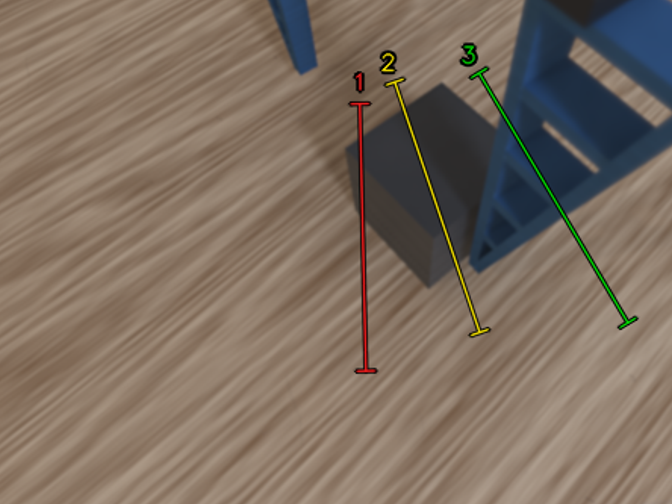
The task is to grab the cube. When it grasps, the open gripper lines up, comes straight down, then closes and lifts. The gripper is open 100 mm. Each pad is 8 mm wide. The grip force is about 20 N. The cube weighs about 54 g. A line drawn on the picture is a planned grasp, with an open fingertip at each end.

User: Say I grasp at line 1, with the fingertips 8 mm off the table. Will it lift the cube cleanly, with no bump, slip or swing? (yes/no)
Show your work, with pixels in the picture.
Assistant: Open fingertips: [359, 103] and [365, 370]
Way in: clear.
The fingers overlap it by 31 mm from their tips.
They meet a corner or a slope.
That's too steep for friction to hold.
Answer: no
